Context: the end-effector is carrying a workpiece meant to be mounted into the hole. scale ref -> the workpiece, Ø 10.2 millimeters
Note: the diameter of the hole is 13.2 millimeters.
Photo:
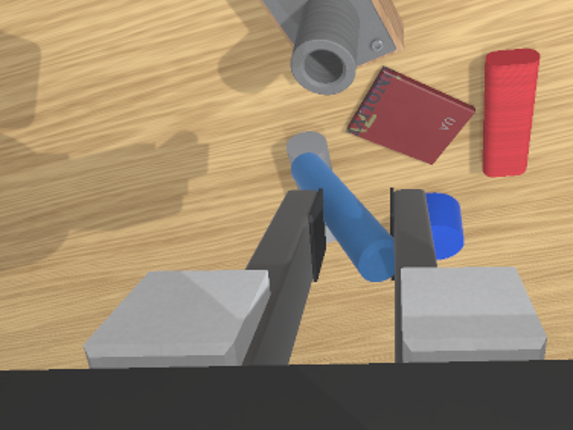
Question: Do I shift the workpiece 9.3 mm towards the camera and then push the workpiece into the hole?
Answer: No. Tilt the workpiece's rear end 18° left and 28° away from the camera, pivoting on its leading end. Then make that move, and guide it straight in.
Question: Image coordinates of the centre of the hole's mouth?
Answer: (323, 69)
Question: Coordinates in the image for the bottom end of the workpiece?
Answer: (306, 167)
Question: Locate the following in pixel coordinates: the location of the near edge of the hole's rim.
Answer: (325, 52)
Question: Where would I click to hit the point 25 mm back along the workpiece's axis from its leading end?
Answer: (331, 199)
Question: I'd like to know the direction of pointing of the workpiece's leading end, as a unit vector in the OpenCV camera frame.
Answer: [-0.43, -0.39, 0.81]
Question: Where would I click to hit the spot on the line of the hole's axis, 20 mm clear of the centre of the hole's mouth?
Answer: (317, 106)
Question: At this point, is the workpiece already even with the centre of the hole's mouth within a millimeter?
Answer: No
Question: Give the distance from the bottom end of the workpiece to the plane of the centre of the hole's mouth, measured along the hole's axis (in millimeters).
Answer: 37.7
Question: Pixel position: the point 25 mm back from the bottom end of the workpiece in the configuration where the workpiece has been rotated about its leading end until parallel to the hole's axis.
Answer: (296, 233)
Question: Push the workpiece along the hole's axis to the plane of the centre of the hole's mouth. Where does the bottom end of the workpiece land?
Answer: (318, 91)
